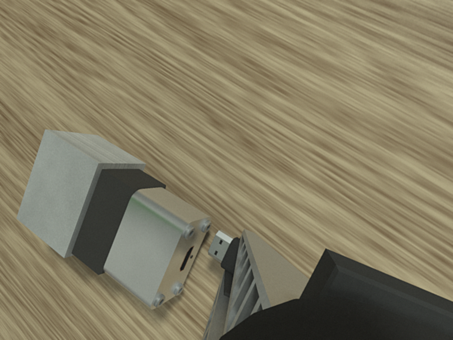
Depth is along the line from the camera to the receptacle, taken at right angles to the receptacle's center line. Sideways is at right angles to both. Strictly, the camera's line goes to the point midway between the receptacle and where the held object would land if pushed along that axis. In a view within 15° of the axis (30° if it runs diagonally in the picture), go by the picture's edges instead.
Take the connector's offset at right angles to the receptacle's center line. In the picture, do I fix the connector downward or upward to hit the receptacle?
Fix it downward in the picture.
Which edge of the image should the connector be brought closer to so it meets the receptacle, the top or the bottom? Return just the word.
bottom
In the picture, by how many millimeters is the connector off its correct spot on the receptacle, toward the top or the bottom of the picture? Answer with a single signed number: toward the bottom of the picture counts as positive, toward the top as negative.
-14.6 mm
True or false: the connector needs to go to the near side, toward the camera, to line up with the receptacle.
False
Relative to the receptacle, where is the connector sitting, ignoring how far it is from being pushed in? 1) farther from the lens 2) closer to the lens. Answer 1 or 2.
2
